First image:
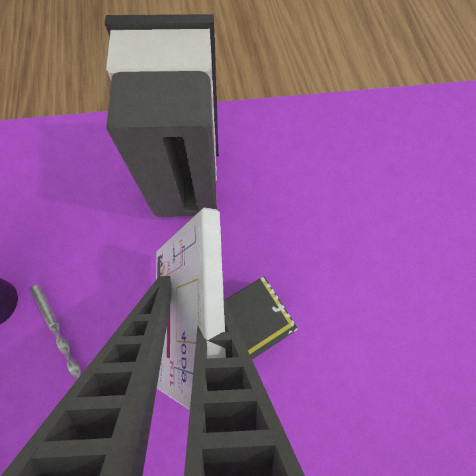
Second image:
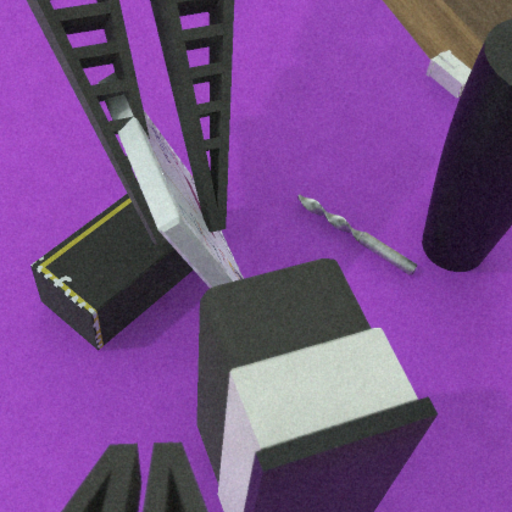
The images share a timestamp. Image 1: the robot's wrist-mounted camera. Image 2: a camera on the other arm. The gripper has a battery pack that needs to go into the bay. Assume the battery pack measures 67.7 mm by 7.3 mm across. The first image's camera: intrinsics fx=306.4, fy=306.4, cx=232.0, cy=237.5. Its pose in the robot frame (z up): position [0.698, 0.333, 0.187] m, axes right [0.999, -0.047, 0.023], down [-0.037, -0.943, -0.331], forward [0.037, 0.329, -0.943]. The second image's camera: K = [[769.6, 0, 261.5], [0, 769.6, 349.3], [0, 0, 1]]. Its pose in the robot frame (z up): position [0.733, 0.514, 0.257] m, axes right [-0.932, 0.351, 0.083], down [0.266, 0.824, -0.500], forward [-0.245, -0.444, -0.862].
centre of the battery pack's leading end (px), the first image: [181, 233]
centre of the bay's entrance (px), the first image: [183, 182]
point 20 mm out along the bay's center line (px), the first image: [183, 220]
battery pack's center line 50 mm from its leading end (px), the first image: [183, 349]
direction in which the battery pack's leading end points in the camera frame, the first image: [-0.05, -0.96, 0.27]
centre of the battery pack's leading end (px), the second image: [217, 281]
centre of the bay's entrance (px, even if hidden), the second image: [244, 353]
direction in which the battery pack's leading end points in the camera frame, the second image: [0.36, 0.79, -0.50]
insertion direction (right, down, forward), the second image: [0.35, 0.82, -0.44]
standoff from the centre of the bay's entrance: 0.0269 m
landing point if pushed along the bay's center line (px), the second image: [246, 350]
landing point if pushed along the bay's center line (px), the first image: [182, 180]
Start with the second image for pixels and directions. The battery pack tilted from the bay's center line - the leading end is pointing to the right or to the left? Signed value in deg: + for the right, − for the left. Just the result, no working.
1.4
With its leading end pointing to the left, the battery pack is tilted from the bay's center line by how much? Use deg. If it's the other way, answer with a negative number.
-1.4
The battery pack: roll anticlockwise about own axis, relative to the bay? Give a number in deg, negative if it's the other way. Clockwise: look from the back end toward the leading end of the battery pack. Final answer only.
-25.4
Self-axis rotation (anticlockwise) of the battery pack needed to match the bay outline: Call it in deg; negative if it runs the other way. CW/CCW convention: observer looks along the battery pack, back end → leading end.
25.4
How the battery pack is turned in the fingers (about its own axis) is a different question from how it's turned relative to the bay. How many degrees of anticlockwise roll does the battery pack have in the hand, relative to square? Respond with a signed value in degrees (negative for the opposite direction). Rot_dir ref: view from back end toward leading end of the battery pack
-25.4
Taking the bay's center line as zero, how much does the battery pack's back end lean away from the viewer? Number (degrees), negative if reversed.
3.6
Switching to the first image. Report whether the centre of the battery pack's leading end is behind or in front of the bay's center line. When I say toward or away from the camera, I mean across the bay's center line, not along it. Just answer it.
in front
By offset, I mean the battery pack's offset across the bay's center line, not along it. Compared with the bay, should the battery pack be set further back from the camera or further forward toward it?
Further back
